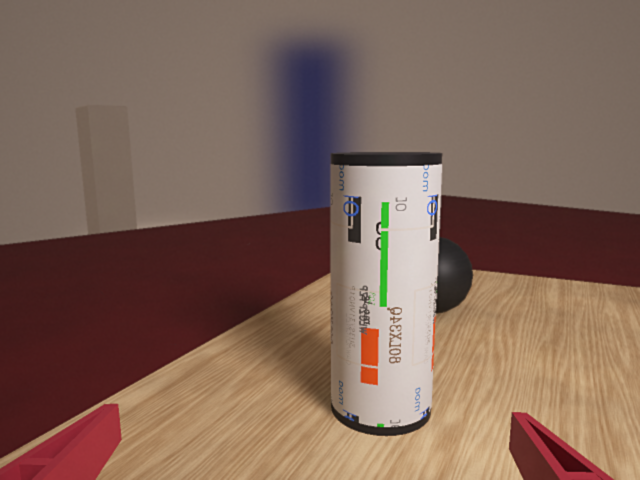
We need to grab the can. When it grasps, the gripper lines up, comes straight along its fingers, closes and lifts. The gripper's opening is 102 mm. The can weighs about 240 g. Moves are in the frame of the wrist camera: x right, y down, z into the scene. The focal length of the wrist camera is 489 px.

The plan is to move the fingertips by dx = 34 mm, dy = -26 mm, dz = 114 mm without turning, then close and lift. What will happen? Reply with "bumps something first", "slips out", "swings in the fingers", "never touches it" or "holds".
holds

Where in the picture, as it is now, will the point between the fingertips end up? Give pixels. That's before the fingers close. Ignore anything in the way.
(383, 286)

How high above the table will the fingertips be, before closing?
69 mm
